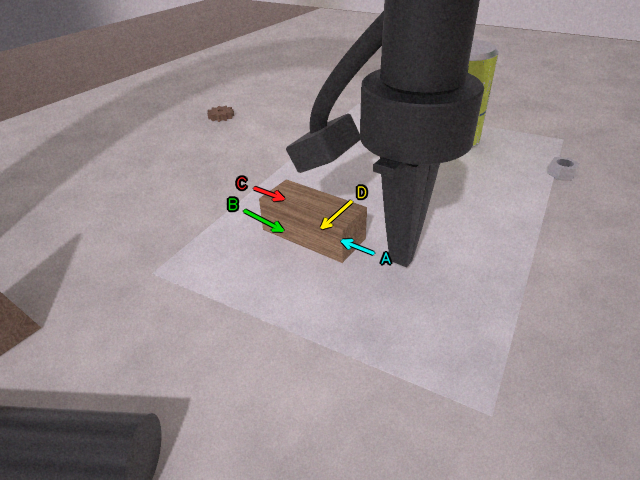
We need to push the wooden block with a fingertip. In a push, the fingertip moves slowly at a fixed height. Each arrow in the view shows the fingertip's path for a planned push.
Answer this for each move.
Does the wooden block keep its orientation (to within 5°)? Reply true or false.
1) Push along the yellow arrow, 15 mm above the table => false
